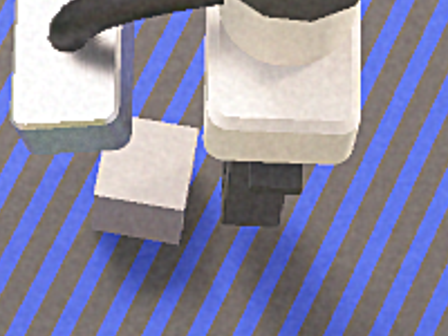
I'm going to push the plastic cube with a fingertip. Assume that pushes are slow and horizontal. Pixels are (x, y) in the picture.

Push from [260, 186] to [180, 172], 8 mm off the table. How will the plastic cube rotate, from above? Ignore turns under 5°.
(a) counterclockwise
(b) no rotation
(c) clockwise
a
